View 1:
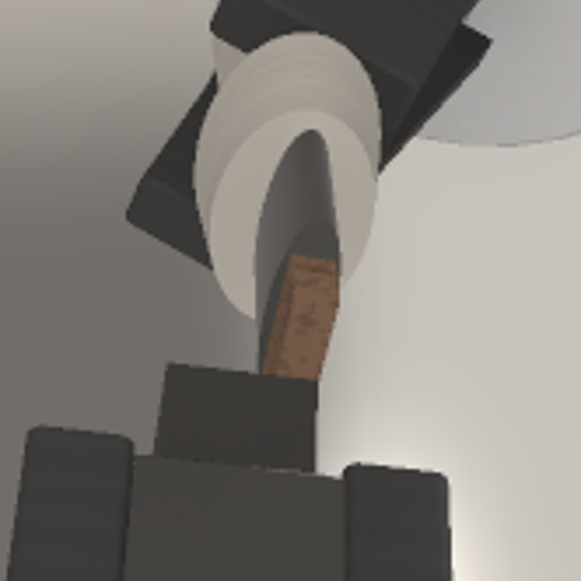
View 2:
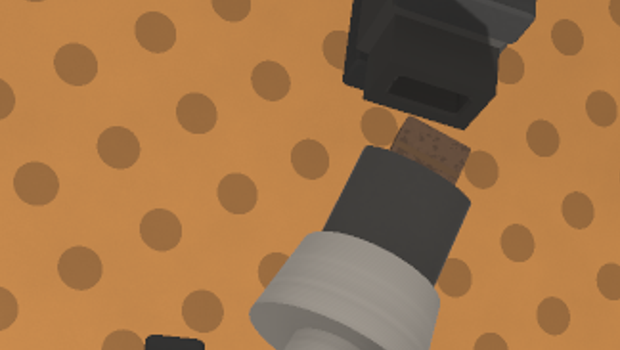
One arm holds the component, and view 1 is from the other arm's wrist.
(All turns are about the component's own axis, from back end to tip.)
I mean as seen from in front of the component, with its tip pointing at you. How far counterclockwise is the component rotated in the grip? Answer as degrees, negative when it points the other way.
9
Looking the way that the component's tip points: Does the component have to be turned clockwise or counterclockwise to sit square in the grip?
counterclockwise
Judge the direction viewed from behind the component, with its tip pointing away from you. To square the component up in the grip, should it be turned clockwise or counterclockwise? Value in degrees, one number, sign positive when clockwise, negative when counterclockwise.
-9
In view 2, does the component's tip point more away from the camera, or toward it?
away
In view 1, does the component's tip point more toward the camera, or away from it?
toward
